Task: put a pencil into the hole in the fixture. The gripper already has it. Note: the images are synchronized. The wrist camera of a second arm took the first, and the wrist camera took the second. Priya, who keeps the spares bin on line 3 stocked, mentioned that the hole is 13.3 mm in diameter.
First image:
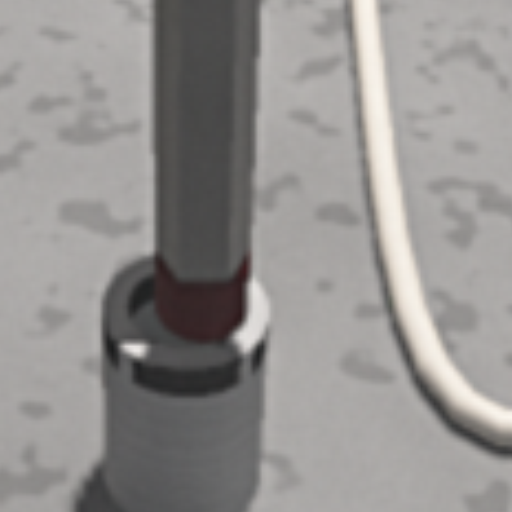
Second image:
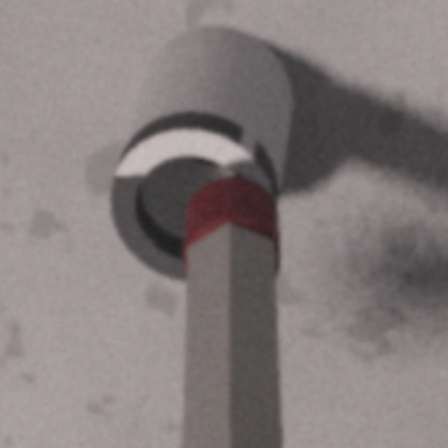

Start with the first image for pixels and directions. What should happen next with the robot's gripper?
Tilt the pencil's rear end 5.9 deg away from the camera, pivoting on its leading end. Move the pencil 1.9 mm left and 5.0 mm away from the camera. Then guide it straight in.
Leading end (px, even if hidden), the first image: (201, 312)
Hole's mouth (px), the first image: (185, 307)
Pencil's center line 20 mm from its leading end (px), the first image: (203, 184)
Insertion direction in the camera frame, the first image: [0.04, 0.86, 0.52]
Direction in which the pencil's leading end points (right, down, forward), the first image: [0.06, 0.80, 0.60]
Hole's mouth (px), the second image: (192, 210)
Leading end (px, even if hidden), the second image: (232, 214)
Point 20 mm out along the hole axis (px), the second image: (170, 309)
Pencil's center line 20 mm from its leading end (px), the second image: (233, 318)
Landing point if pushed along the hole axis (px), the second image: (235, 195)
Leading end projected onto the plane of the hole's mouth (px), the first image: (201, 339)
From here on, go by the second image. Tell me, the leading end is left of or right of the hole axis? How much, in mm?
Right, 4.4 mm
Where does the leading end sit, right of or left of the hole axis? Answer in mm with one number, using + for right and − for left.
4.4
